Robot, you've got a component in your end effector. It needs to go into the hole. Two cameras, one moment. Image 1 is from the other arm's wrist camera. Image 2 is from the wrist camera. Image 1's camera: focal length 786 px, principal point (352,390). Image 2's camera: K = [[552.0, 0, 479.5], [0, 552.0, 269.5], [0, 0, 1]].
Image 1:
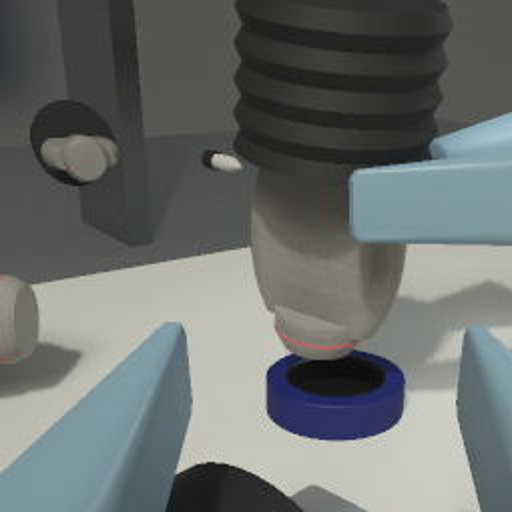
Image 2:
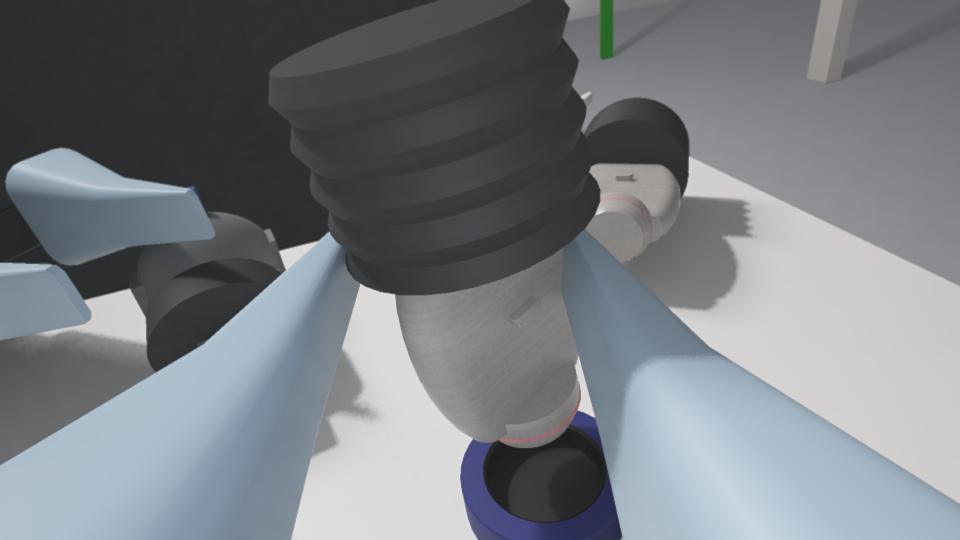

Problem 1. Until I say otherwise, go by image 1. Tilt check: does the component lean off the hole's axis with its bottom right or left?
Left
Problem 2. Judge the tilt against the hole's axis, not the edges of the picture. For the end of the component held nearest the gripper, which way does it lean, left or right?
right
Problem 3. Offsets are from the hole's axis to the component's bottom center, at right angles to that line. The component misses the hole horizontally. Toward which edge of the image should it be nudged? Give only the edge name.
right
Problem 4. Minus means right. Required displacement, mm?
-4.9 mm
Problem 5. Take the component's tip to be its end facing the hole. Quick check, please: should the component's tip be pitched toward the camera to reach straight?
Yes
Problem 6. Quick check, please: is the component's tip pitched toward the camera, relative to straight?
No
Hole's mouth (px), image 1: (335,374)
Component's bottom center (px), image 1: (318,340)
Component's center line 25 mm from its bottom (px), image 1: (325,254)
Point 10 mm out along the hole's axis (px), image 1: (336,341)
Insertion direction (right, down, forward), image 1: [-0.03, 0.90, 0.44]
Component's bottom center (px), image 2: (530,412)
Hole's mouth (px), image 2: (543,466)
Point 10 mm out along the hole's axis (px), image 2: (541,436)
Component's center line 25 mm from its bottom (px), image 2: (504,328)
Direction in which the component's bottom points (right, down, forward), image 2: [0.26, 0.81, 0.52]
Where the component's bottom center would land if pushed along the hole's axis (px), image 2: (534,446)
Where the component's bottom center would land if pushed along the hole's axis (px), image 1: (317,379)
